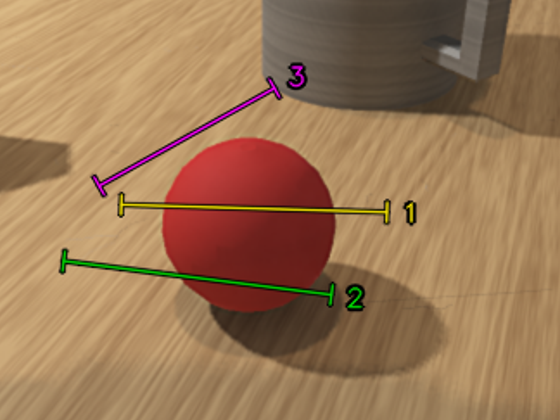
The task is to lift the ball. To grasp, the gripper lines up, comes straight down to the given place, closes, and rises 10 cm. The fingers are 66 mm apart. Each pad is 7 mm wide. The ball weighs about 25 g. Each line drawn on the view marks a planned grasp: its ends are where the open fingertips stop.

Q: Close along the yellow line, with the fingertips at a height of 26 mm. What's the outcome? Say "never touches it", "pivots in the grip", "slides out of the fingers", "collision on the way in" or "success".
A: success
